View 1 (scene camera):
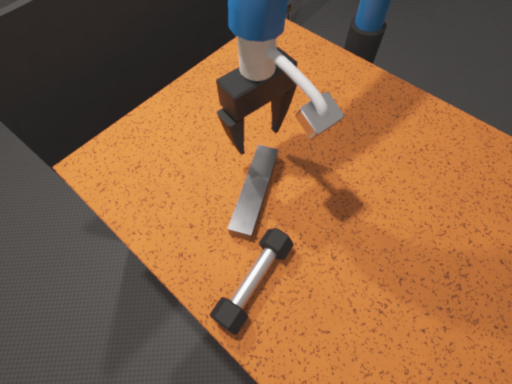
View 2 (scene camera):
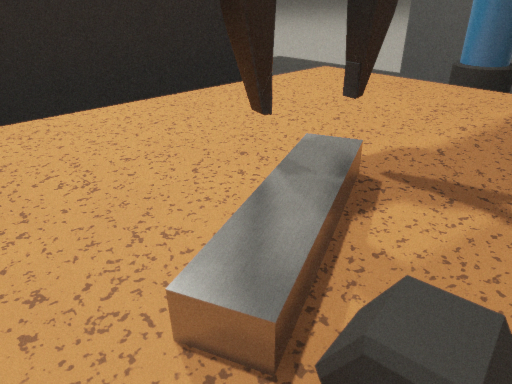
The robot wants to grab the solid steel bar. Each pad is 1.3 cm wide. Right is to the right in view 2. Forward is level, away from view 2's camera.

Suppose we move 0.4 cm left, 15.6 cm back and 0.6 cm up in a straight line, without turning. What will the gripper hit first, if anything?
Nothing
